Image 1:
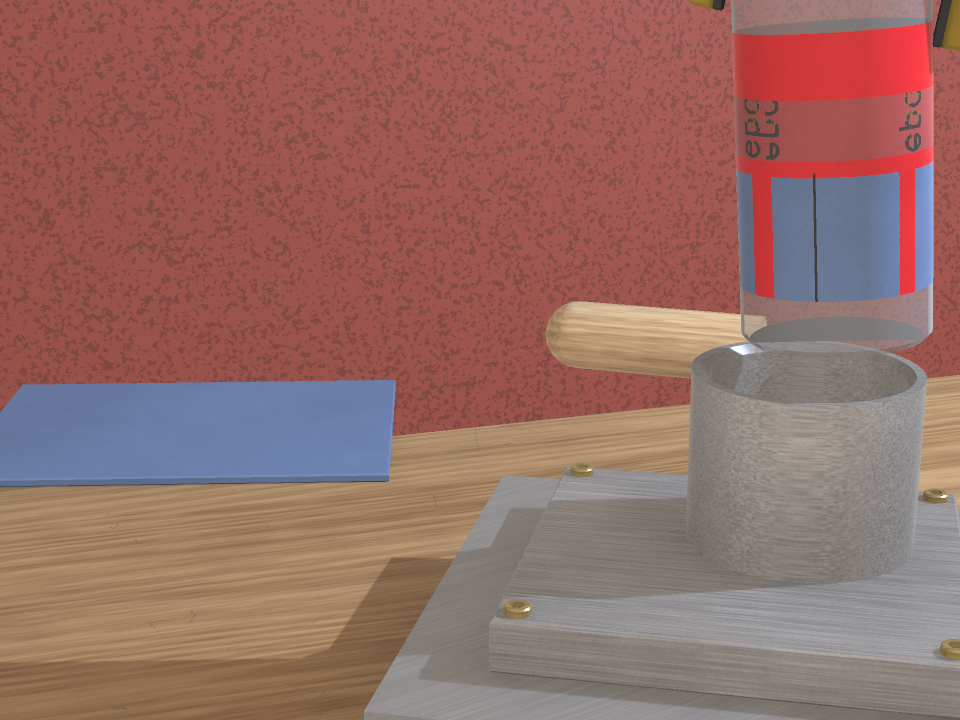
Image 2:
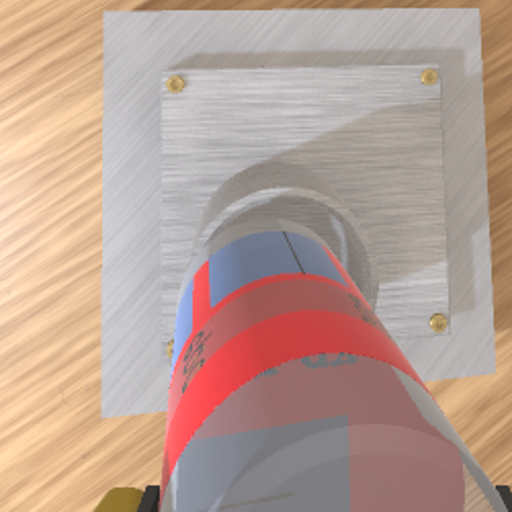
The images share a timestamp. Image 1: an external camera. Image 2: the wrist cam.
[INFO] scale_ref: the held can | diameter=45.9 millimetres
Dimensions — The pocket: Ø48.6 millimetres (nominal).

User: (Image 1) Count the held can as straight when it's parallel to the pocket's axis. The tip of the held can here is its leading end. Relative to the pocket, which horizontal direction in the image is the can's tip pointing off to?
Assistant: Right
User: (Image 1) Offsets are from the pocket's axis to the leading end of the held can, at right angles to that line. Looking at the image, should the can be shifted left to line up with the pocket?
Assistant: Yes
